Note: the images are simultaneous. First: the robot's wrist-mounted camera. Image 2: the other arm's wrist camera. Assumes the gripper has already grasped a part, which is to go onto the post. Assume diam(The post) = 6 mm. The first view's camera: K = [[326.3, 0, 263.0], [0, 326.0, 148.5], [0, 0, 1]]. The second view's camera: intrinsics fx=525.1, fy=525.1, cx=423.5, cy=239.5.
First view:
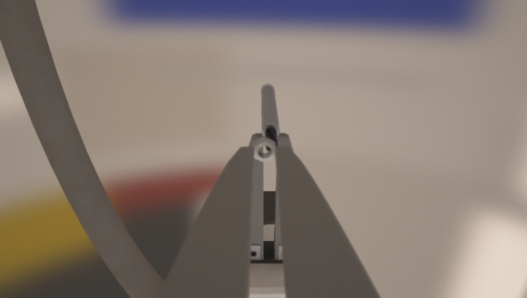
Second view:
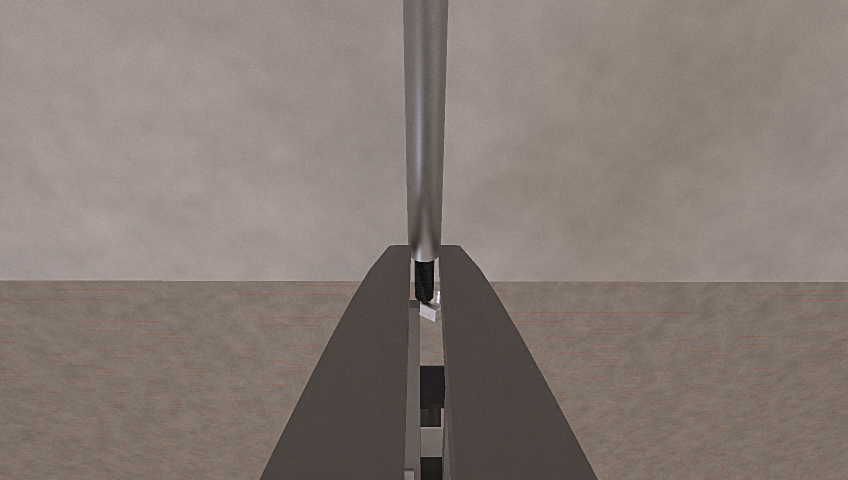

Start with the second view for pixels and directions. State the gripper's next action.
Swing the part's tail end 3 degrees to the right, pivoting on its leading end. Move the part 0.0035 m to the left and 0.0008 m toward the viewer. Then guide it straight on.
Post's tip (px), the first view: (271, 147)
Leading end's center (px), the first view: (264, 147)
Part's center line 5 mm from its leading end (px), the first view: (264, 152)
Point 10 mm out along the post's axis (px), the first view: (272, 156)
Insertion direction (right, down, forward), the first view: [-0.01, -0.44, 0.90]
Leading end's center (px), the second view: (435, 297)
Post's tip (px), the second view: (424, 296)
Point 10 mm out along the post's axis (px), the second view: (424, 318)
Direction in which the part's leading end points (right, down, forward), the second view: [0.05, -0.80, -0.60]
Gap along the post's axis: 0.0015 m
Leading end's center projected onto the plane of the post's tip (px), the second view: (435, 294)
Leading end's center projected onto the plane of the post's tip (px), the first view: (264, 145)
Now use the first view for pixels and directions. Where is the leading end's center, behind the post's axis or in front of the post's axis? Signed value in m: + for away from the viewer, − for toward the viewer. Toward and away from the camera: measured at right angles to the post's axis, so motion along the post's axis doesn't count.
-0.0009
